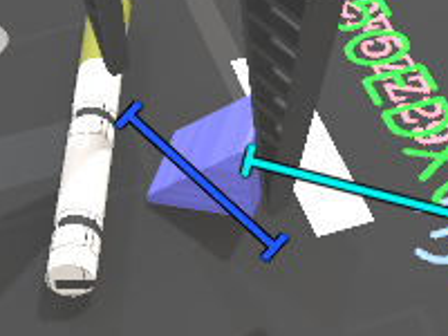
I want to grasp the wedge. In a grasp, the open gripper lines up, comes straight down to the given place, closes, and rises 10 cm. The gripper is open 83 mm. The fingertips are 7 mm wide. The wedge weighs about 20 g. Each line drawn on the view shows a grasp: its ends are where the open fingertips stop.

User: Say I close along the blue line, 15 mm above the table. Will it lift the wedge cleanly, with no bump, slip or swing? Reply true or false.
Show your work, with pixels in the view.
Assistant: Open fingertips: (128, 114) and (274, 247)
Way in: clear.
The fingers overlap it by 9 mm from their tips.
They meet a corner or a slope.
That's too steep for friction to hold.
Answer: false
